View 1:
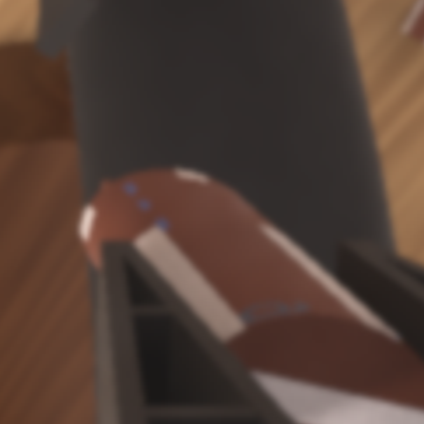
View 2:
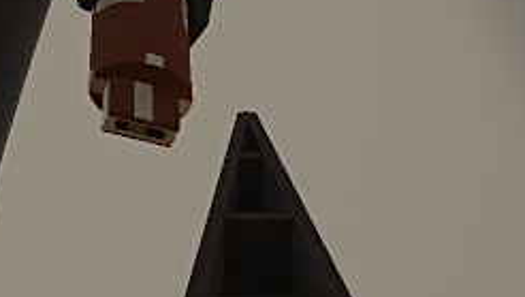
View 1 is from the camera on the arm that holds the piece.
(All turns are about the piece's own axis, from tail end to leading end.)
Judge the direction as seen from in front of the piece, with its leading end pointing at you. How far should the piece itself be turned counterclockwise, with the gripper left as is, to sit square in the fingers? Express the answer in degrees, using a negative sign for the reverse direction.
-13.5
